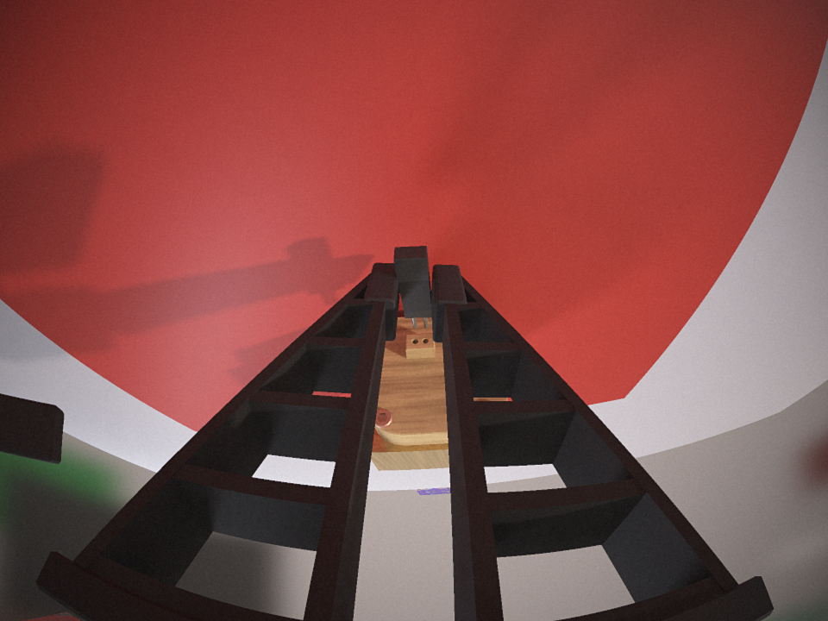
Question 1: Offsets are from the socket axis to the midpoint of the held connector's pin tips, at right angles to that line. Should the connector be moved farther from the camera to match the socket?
Yes
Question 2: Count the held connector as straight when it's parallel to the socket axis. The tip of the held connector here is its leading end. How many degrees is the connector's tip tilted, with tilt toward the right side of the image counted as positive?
3°
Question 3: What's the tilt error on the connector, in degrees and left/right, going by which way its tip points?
3° right
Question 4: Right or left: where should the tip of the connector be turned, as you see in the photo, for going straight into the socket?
left
